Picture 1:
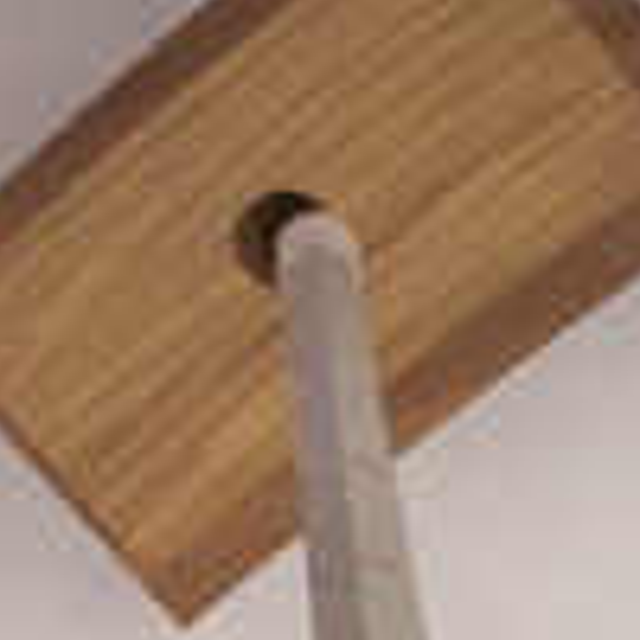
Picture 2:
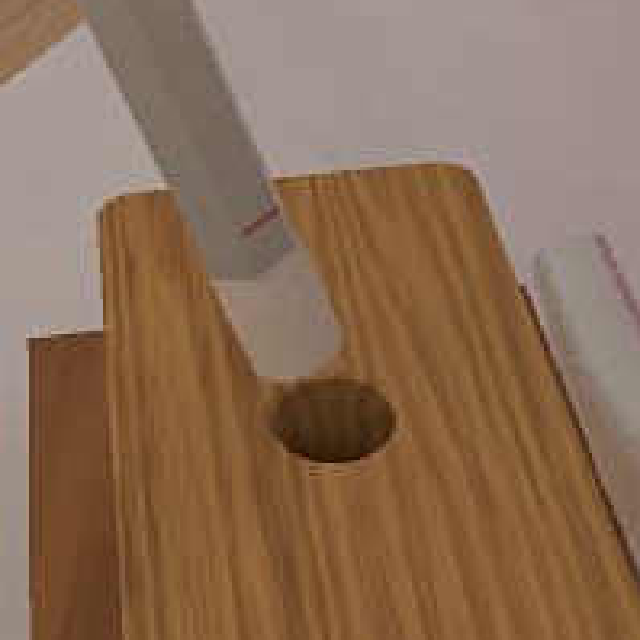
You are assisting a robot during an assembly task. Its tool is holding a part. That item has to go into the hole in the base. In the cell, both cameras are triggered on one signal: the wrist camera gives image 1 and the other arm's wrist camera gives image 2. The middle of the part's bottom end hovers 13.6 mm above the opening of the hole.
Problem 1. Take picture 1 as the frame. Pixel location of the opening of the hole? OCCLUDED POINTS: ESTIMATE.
(282, 238)

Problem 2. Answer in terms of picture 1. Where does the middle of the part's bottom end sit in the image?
(315, 245)

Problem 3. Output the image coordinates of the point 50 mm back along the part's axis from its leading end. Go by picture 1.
(336, 394)

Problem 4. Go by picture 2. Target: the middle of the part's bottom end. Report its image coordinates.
(300, 355)

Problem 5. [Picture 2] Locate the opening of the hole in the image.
(333, 414)

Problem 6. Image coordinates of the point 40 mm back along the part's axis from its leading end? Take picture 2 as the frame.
(154, 39)

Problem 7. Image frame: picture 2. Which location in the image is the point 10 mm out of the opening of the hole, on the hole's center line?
(333, 351)

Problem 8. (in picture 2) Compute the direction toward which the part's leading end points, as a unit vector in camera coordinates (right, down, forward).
[0.35, 0.70, 0.62]

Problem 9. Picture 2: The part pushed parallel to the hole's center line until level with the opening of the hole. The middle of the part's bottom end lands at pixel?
(303, 443)

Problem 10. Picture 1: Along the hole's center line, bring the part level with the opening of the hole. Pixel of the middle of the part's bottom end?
(323, 241)

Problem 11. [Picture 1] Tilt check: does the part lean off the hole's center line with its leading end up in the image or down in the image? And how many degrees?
Up, 17°

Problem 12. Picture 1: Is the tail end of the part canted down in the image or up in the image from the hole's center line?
Down

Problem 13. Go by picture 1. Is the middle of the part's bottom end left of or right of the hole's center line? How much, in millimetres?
Right, 6.1 mm
